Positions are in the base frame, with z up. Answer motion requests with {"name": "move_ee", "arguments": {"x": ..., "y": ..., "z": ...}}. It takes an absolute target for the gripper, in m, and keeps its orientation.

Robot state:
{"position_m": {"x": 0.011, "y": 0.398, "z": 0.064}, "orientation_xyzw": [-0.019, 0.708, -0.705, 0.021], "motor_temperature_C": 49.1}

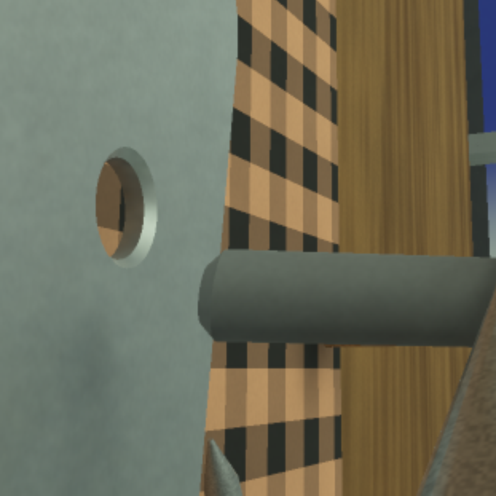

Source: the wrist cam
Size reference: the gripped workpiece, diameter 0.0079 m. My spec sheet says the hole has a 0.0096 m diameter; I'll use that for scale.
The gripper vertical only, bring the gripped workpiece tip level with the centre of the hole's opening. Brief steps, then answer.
Now at {"x": 0.011, "y": 0.398, "z": 0.064}
Move by {"x": 0.000, "y": 0.000, "z": -0.010}
x: 0.011 + 0.000 = 0.011
y: 0.398 + 0.000 = 0.398
z: 0.064 - 0.010 = 0.054
Answer: {"name": "move_ee", "arguments": {"x": 0.011, "y": 0.398, "z": 0.054}}
